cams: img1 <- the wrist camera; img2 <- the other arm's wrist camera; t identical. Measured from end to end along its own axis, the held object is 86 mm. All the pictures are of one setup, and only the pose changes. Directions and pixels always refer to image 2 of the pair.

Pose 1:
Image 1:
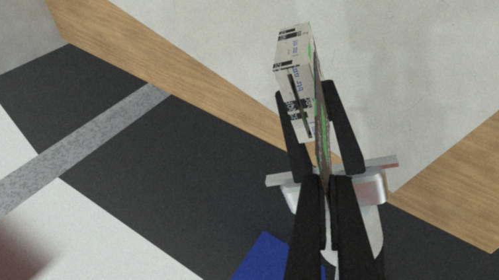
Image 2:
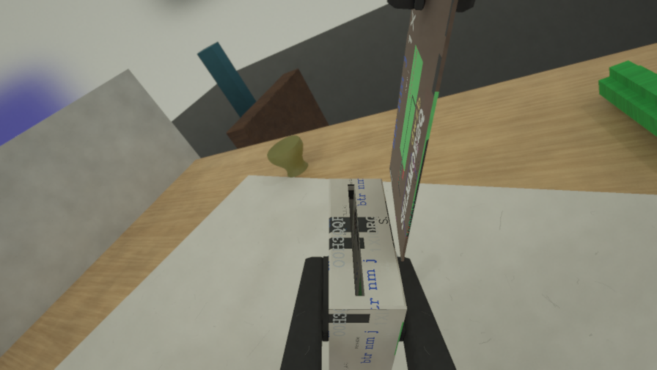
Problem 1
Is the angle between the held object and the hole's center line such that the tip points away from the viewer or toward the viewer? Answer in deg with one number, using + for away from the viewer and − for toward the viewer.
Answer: 0

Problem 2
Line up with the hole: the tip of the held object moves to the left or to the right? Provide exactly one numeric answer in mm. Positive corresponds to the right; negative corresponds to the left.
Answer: -14.5

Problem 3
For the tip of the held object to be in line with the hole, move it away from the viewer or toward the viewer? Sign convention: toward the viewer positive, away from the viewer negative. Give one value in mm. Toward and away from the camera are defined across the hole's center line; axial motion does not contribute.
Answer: 15.3

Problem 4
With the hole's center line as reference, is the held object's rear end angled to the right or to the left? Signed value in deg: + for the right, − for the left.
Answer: 0

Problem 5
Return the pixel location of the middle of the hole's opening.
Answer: [354, 230]

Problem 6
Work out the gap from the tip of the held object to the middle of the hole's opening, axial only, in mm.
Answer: 0.1 mm

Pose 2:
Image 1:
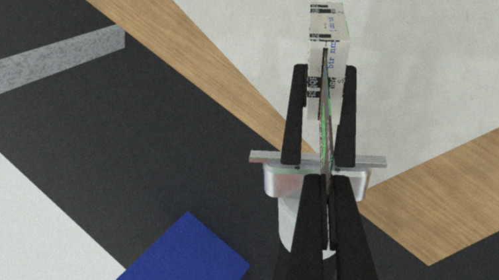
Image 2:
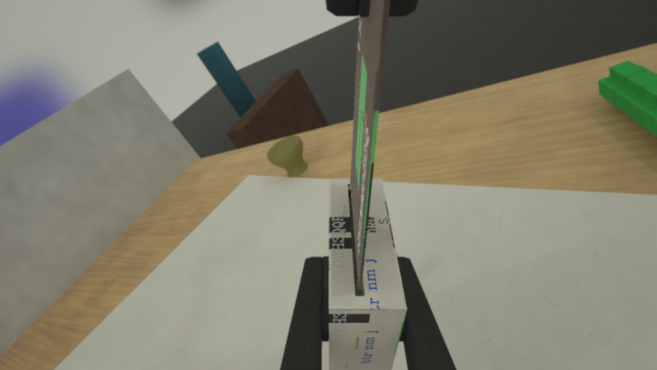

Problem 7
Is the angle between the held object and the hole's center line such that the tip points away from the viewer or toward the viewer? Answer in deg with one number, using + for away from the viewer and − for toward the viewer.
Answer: 0

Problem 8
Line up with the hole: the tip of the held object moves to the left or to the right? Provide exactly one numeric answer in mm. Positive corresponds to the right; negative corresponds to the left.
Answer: 0.0

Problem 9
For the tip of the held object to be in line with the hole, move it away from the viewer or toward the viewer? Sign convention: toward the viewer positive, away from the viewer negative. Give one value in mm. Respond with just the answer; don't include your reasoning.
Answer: 0.0

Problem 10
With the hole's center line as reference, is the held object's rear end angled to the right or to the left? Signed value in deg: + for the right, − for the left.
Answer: 0

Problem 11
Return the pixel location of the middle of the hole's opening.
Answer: [354, 230]

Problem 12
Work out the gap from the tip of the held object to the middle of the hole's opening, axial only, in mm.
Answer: 1.6 mm

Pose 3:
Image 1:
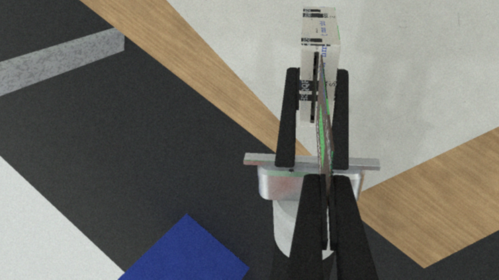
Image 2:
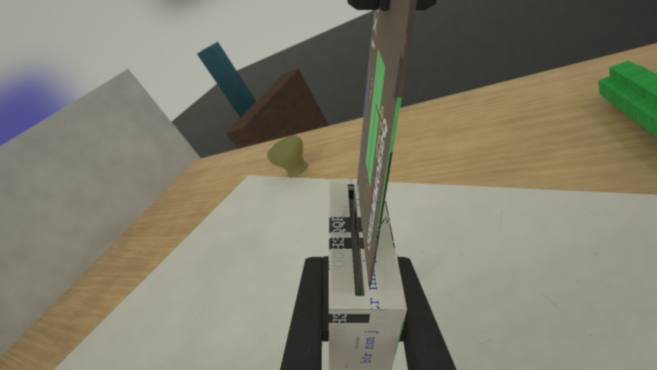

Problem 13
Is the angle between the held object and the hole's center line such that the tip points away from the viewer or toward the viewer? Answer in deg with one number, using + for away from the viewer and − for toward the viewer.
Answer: -2

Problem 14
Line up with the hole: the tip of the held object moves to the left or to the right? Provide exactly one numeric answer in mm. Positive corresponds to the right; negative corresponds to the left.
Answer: -2.9

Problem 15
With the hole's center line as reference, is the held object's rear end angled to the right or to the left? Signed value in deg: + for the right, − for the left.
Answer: 1

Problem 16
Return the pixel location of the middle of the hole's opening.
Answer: [354, 230]

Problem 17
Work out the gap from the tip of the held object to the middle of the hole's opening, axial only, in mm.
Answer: 2.4 mm

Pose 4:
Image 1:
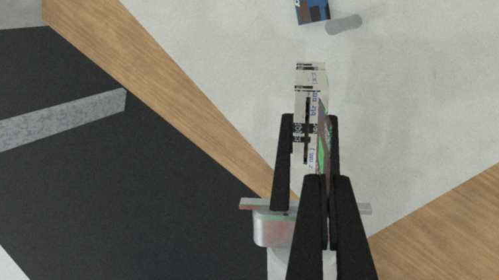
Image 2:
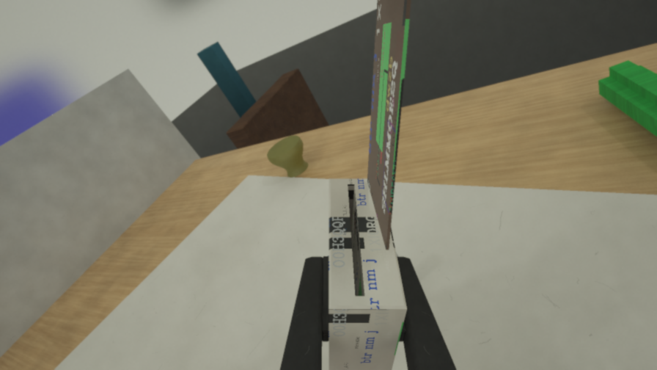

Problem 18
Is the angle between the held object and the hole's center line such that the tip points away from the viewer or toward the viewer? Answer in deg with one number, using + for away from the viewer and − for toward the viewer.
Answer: -16

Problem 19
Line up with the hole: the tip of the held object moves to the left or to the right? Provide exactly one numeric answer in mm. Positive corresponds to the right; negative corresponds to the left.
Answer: -7.0

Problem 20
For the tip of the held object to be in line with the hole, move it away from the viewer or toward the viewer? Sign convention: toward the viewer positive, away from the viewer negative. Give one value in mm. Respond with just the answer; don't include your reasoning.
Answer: 3.4

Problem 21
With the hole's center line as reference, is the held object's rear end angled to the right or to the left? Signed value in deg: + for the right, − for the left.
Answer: -2

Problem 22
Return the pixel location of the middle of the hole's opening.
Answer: [354, 230]

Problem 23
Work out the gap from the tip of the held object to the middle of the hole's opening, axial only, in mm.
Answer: 8.9 mm

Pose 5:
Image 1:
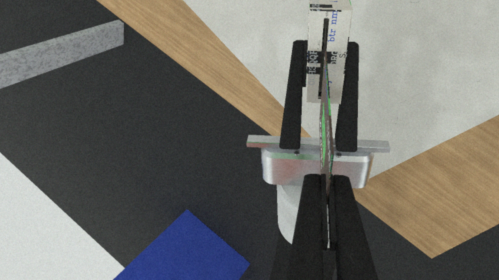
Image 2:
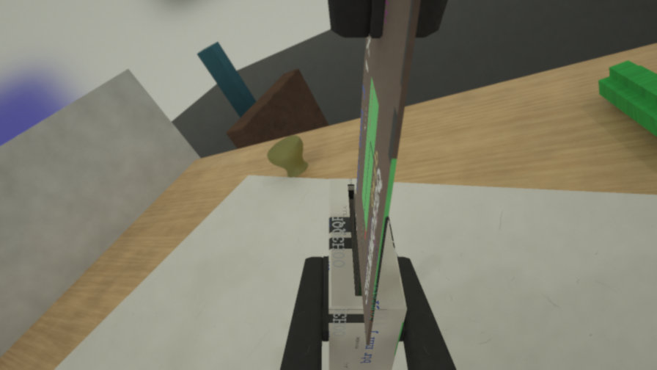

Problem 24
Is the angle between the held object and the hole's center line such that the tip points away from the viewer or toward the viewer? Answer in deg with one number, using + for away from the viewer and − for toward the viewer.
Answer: 0

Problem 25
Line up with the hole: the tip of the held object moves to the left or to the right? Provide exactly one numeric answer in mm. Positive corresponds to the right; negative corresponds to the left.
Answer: -3.1

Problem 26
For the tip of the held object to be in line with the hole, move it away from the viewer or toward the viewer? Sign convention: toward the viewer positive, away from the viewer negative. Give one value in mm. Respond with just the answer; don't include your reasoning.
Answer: -17.7

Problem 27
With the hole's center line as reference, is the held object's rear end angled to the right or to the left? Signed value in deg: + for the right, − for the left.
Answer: 0

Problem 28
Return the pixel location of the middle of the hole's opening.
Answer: [354, 230]

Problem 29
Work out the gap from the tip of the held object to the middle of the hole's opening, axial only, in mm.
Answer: 2.1 mm

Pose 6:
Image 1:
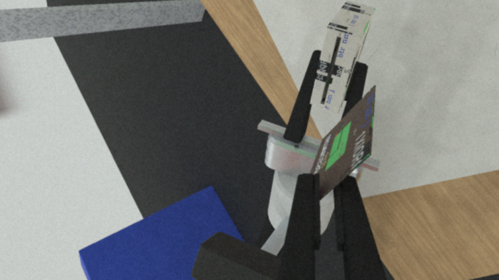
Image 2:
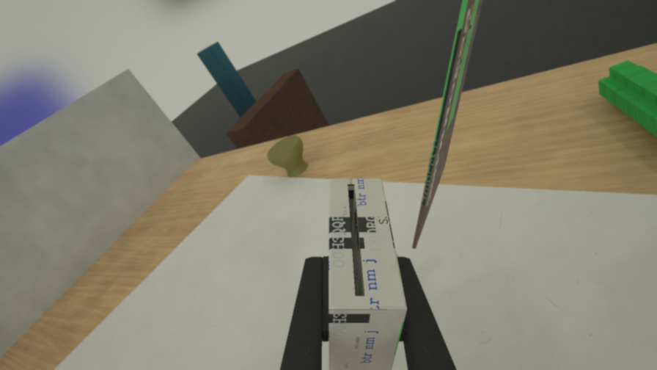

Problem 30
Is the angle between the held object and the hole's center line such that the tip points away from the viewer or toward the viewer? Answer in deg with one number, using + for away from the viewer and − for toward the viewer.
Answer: -12

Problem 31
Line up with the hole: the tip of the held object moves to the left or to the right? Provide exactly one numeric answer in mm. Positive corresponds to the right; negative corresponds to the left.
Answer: -23.6

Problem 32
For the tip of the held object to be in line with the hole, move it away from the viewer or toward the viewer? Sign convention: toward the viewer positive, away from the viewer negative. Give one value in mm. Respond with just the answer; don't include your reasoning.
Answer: -6.3

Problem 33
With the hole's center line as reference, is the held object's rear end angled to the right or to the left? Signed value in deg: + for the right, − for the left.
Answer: 0

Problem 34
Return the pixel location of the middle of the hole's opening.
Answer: [354, 230]

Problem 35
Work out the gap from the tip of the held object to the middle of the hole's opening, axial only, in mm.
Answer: 25.6 mm
